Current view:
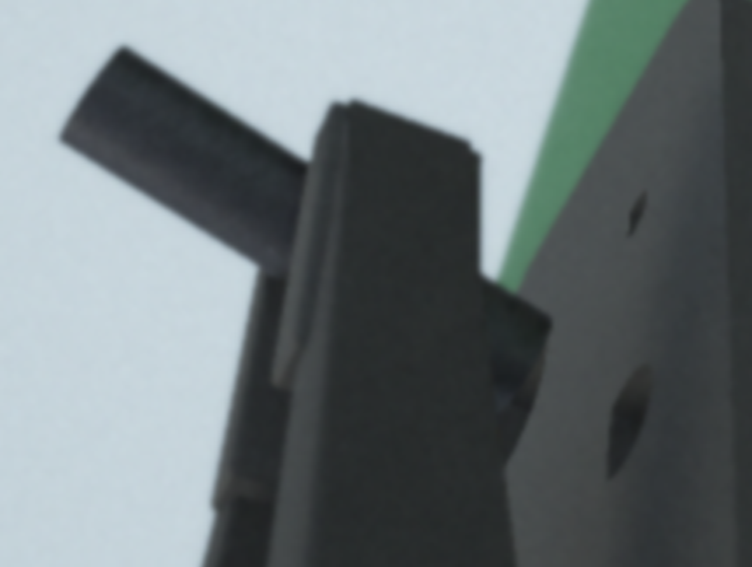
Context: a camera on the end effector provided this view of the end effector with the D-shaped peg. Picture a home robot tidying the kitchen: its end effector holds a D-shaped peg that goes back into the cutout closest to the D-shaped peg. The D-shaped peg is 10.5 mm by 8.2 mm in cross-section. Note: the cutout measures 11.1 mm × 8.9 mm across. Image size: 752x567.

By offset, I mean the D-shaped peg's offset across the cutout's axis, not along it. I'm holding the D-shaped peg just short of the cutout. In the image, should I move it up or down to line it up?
down
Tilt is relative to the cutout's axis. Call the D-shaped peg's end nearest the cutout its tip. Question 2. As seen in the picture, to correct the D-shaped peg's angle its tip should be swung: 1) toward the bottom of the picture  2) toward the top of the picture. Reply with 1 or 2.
2
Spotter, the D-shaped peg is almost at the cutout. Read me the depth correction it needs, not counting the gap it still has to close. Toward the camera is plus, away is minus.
+2.0 mm
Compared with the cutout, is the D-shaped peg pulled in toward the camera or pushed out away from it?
Pushed out
